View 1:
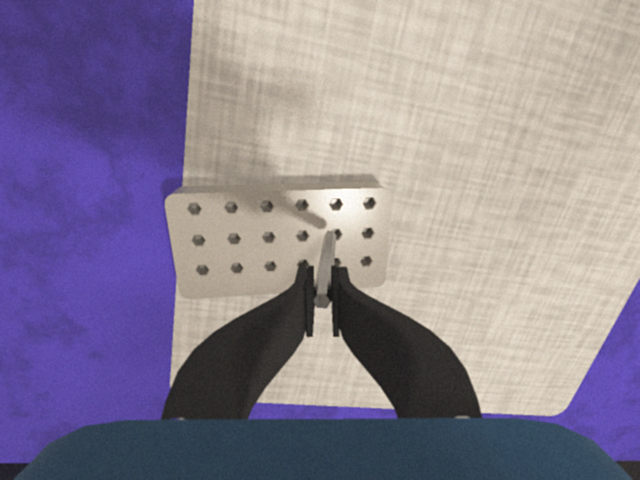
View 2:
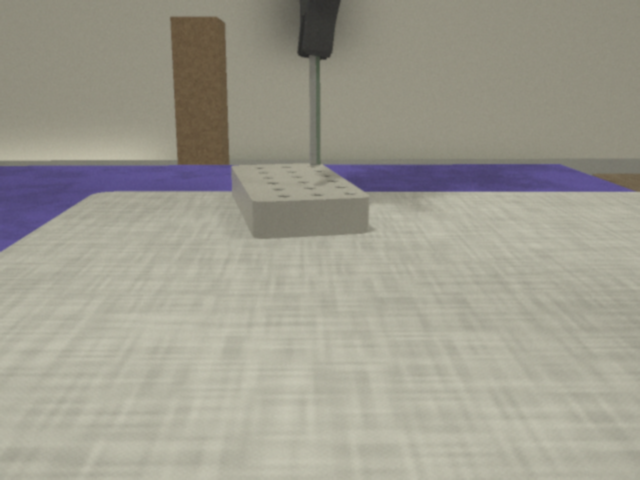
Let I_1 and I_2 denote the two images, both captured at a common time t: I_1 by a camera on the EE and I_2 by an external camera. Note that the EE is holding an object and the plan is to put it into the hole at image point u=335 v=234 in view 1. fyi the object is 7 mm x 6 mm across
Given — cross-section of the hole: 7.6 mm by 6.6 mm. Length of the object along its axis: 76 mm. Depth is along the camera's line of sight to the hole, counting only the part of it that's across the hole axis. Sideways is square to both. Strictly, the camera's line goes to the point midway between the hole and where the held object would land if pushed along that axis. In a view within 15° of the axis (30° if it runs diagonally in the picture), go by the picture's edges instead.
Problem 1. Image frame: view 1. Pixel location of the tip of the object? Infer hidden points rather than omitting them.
(330, 235)
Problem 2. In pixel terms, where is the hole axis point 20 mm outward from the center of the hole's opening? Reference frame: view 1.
(341, 246)
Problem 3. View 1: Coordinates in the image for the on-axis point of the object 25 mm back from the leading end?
(328, 250)
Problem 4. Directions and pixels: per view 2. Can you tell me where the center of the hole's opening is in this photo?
(310, 187)
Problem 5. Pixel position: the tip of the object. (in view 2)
(315, 165)
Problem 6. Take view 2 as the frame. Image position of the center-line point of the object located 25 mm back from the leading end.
(314, 123)
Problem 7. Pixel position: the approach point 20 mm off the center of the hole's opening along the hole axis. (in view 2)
(310, 154)
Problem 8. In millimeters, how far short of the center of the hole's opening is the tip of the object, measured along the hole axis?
12.5 mm
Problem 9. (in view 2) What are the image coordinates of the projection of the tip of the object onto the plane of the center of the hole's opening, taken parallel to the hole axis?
(315, 186)
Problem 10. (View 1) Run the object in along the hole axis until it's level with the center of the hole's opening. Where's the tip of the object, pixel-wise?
(326, 228)
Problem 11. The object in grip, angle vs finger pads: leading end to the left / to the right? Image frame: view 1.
Right
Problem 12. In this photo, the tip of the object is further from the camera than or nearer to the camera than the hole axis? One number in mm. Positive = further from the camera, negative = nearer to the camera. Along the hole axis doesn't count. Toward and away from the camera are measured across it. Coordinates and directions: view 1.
-6.2
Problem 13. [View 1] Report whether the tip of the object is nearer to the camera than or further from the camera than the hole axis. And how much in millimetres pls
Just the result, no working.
6.2 mm nearer
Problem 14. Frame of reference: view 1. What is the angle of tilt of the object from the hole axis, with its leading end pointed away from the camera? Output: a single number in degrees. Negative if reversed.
7
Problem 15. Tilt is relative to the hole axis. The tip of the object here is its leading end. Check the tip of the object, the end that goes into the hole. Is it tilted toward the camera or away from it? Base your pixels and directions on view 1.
Away from it
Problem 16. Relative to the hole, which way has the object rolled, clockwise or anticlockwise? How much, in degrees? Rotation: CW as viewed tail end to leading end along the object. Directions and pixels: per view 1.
1° clockwise
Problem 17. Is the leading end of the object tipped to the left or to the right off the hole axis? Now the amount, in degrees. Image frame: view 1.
10° right
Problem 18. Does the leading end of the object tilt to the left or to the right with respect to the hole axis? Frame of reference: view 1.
Right
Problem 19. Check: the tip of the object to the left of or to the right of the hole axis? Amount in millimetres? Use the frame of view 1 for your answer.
3.1 mm left
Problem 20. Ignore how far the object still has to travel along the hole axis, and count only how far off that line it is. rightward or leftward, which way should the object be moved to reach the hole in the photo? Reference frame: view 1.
rightward
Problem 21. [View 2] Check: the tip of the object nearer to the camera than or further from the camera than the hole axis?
Further
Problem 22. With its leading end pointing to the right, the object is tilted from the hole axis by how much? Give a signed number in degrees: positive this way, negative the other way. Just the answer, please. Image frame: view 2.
1
